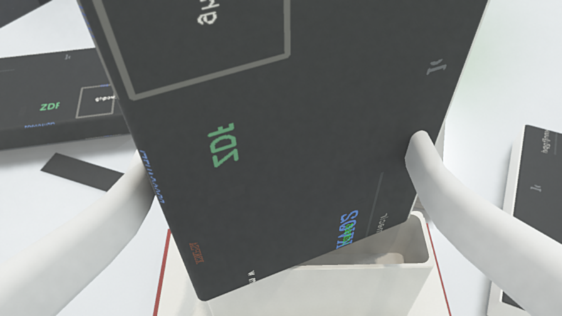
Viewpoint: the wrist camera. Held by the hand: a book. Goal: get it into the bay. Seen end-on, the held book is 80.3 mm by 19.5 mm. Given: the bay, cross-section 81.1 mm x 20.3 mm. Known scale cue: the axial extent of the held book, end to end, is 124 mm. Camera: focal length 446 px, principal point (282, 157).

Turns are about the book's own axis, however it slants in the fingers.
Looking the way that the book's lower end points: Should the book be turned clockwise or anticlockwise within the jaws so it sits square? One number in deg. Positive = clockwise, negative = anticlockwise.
22.1
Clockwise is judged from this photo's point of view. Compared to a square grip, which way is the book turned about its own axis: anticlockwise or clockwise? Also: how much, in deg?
22.1 deg anticlockwise
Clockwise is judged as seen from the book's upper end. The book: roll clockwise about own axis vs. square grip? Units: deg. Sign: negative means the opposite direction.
-22.1
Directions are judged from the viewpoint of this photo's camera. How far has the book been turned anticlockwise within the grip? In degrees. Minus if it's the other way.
22.1
